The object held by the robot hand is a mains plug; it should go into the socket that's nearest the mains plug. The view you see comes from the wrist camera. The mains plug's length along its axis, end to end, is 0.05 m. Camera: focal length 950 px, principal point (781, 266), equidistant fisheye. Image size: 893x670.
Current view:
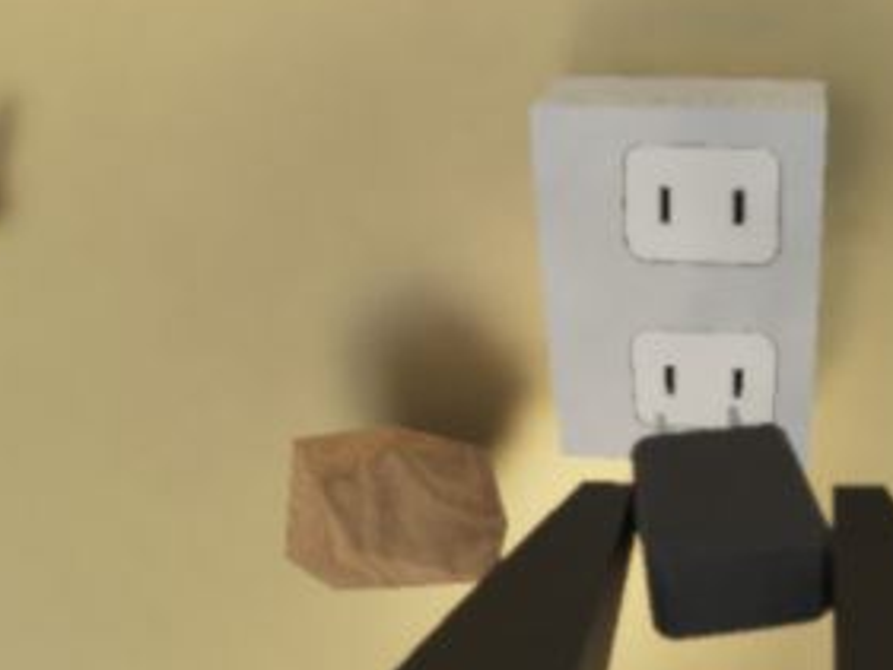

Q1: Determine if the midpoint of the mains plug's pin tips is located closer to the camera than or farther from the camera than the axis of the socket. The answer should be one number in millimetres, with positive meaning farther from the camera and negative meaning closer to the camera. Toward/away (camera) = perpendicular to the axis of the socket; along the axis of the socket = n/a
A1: +0.6
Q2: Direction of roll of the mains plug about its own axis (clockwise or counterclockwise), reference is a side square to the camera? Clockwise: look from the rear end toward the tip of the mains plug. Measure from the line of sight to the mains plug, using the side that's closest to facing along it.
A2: clockwise
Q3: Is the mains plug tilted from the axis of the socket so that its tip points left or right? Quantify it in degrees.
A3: left, 11.8°
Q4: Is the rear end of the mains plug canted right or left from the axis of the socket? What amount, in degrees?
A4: right, 11.8°
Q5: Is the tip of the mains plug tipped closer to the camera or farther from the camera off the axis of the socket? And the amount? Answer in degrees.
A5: farther, 9.4°
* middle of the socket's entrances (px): (703, 382)
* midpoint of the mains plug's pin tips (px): (696, 424)
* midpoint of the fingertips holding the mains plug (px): (733, 504)
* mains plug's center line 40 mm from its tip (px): (733, 552)
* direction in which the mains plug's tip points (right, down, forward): [-0.21, -0.30, 0.93]
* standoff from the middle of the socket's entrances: 13.3 mm
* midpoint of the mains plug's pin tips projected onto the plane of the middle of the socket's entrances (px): (704, 384)
